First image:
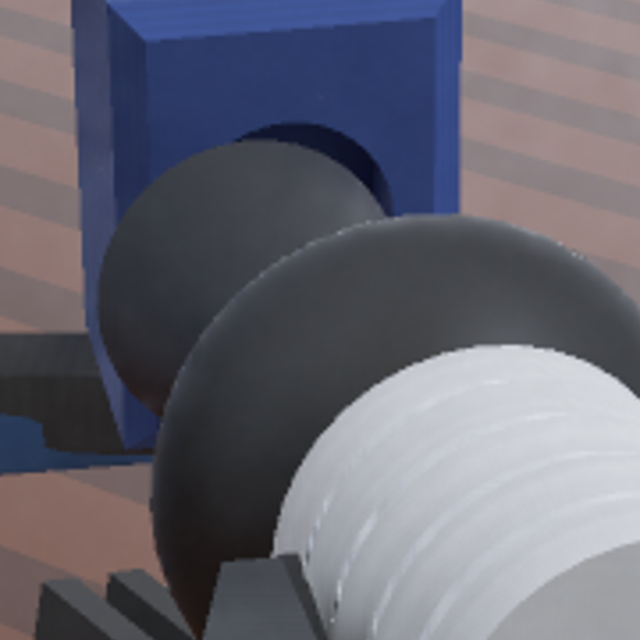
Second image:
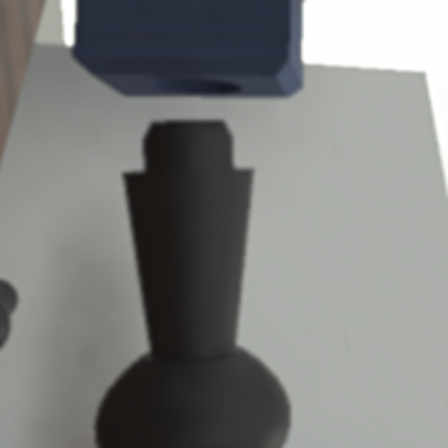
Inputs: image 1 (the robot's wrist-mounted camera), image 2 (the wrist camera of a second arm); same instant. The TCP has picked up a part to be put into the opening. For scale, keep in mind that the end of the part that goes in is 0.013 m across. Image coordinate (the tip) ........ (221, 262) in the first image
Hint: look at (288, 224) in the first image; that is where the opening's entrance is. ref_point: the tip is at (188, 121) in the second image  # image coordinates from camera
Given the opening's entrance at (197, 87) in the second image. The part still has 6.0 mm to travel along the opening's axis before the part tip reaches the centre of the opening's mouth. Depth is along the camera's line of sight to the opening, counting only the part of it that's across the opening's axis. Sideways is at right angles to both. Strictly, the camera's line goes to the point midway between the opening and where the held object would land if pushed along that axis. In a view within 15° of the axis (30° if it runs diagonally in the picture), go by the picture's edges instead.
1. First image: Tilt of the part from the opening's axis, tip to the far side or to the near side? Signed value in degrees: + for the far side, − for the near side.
0
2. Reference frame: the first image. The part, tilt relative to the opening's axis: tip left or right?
left
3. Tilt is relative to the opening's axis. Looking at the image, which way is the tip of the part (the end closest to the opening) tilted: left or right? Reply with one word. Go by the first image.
left
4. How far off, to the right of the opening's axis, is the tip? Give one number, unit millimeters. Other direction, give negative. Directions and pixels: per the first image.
-4.8
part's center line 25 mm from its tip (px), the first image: (326, 379)
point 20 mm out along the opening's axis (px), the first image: (342, 326)
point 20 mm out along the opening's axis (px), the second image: (192, 219)
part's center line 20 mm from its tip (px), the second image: (191, 259)
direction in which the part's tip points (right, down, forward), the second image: [-0.03, -1.00, 0.04]
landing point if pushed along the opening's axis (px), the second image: (189, 80)
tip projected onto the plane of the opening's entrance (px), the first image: (208, 233)
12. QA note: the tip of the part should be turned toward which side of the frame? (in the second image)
Right
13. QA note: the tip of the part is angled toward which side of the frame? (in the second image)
Left
